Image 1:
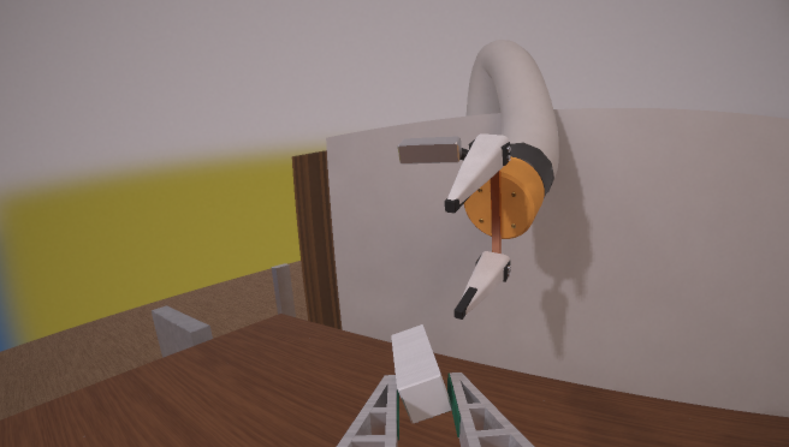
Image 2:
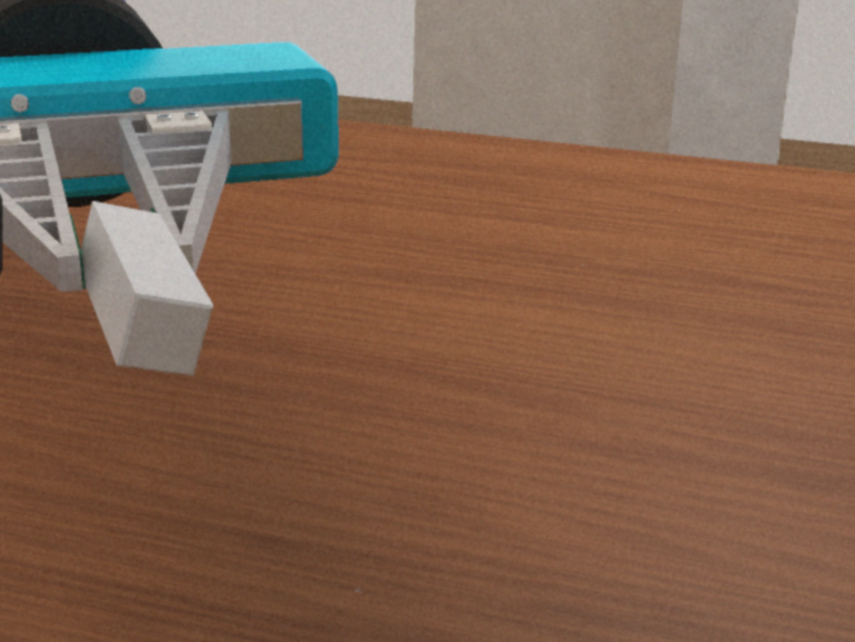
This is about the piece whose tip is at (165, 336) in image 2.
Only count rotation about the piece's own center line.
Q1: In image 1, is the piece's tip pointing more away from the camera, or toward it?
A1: away

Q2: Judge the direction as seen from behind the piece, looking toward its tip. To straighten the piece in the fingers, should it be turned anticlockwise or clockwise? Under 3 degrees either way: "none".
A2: clockwise

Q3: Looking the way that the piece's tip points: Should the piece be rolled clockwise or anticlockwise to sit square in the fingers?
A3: clockwise

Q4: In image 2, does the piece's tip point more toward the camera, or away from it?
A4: toward

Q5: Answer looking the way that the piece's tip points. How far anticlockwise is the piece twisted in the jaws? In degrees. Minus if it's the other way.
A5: +18
